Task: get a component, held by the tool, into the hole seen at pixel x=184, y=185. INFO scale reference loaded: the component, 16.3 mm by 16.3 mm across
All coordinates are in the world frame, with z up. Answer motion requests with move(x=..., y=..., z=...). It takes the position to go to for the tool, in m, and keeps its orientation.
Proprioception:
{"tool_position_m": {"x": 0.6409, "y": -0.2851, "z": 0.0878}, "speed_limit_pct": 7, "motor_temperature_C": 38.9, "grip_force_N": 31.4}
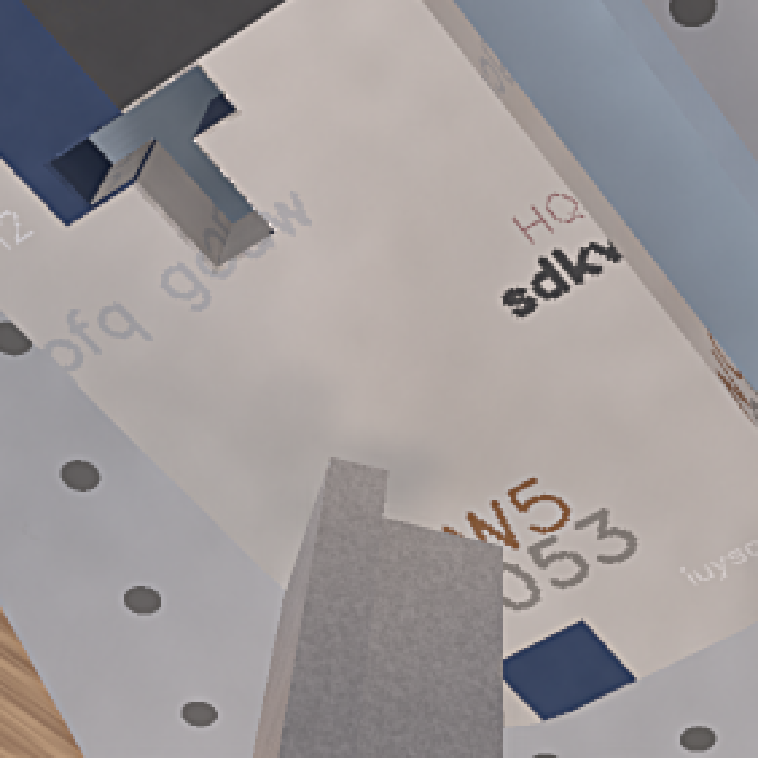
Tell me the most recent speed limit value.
7%
